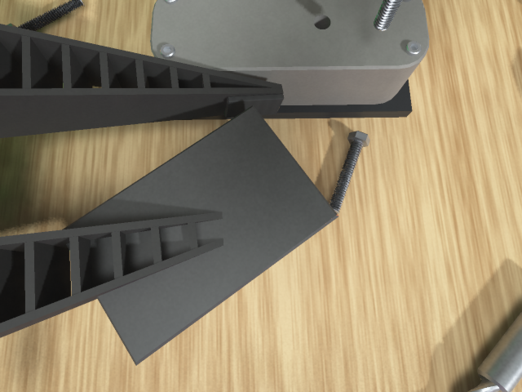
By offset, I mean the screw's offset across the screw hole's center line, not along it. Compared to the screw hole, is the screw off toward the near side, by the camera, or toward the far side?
Toward the near side, 5.4 mm.
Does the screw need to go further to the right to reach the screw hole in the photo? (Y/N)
N
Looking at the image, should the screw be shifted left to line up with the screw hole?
Yes
